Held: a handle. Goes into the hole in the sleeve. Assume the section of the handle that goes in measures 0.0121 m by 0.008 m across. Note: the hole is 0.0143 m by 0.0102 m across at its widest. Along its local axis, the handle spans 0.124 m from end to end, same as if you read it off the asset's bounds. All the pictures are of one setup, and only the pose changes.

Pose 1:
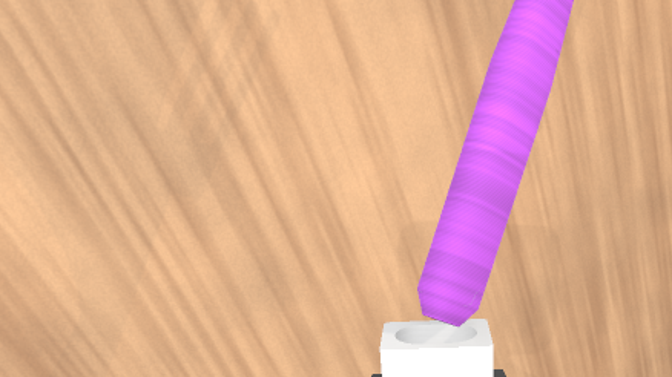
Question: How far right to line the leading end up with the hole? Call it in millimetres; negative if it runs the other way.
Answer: -1.0

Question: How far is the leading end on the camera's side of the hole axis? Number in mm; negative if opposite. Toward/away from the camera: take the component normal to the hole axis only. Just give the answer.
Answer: -0.1

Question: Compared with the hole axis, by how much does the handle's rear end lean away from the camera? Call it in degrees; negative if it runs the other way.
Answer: 20

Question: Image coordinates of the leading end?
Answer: (441, 321)

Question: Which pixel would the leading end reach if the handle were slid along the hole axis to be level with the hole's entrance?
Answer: (441, 333)

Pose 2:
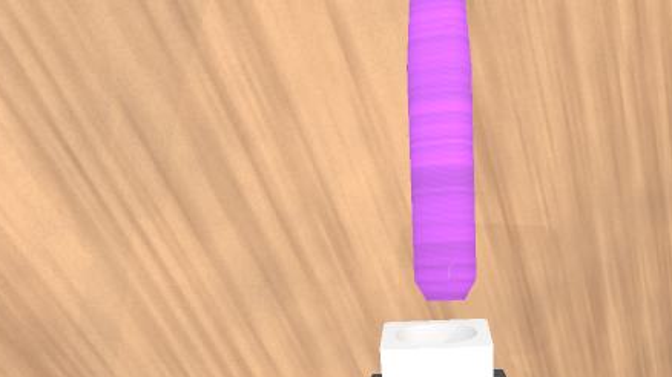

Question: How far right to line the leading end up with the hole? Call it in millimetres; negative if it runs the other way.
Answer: -2.0

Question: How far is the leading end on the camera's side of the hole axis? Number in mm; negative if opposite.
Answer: -15.7

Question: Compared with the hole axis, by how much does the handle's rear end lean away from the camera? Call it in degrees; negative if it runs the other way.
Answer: 17

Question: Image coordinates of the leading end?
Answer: (445, 300)

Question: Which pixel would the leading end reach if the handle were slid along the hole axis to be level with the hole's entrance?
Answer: (446, 306)

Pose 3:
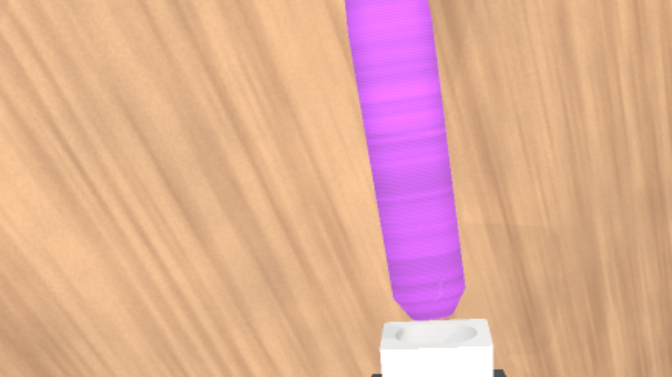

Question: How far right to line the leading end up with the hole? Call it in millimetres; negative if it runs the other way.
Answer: 0.5

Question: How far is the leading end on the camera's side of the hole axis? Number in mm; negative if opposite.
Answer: 2.6

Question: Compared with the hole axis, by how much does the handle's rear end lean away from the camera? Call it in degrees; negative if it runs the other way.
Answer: -1

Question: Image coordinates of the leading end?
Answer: (432, 314)

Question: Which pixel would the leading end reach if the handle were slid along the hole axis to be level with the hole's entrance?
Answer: (433, 338)

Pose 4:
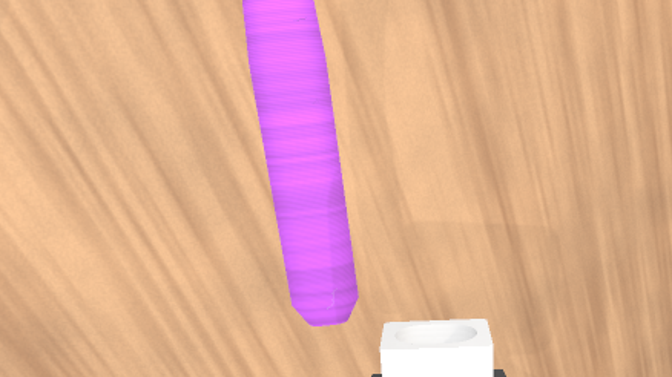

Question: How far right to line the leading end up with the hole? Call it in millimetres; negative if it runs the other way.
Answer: 18.9

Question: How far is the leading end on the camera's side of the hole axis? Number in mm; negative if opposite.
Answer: -9.1

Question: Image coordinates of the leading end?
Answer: (328, 321)

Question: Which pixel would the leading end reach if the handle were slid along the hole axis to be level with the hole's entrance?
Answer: (328, 324)
